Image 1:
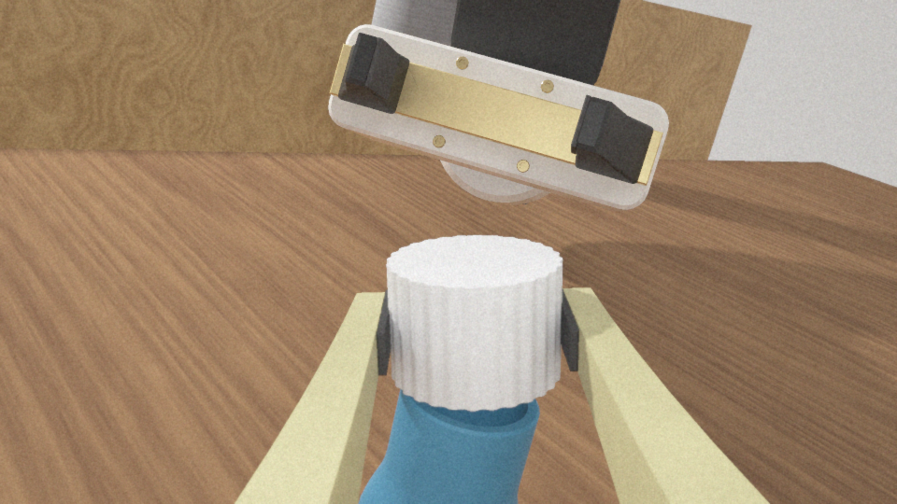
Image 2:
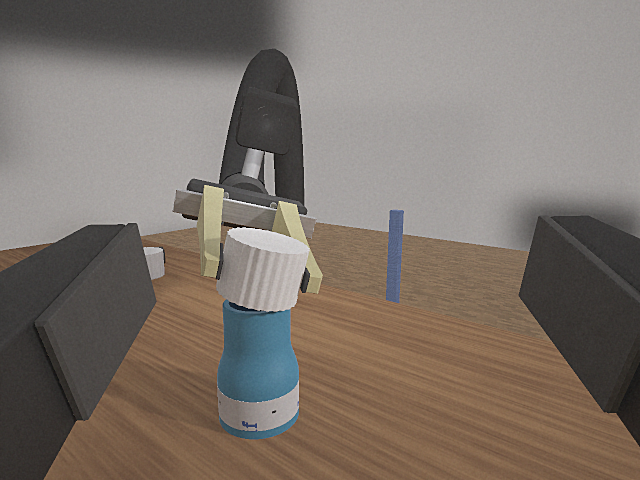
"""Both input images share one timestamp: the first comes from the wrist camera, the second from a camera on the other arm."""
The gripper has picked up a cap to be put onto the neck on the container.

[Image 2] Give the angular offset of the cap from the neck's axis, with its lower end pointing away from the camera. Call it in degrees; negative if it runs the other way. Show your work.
If it were straight, the cap would be seen about 71° from end-on
It's seen about 69° from end-on
Its rear end leans 71 - 69 = 2° towards the camera, so its lower end points away from the camera
So: 2
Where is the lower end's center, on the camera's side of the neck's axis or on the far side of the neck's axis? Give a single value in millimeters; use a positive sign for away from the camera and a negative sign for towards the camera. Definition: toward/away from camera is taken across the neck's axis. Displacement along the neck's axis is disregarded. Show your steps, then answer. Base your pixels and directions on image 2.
Image 2: lower end at (256, 293), neck at (256, 301)
Image 1: lower end at (475, 370), neck at (471, 393)
Let g be the gap along the axis, d the offset away from image 2's camera, and s the offset to the right in image 2
s ≈ 0.2 mm
In image 2 it looks 3.4 mm out along the axis: 0.94 g + 0.35 d = 3.4
In image 1 it looks 4.8 mm out along the axis: 0.87 g - 0.49 d - 0.04 s = 4.8
Solving: g = 4.4 mm, d = -2.0 mm
So: -2.0
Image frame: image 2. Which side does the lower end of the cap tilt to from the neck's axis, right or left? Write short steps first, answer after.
Lower end at (256, 293)
20 mm back along its center line: (266, 250)
If it were straight, that would be at (255, 249)
The difference has a component of 11.0 px right
At about 2.35 px/mm, that's 11.0 / 2.35 = 4.7 mm
Its rear end leans asin(4.7 / 20) = 14° that way, so its lower end points left
So: left
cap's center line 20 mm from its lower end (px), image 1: (474, 281)
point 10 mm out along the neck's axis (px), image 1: (482, 351)
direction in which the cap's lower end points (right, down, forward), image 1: [0.02, 0.96, 0.28]
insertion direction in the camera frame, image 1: [-0.21, 0.92, 0.33]
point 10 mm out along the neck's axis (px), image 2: (256, 279)
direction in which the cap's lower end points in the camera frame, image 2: [-0.24, 0.95, 0.21]
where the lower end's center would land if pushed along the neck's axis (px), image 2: (257, 302)
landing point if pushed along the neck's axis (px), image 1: (471, 388)
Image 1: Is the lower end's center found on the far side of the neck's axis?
yes
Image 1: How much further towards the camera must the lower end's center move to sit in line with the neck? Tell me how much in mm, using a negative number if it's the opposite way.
2.0
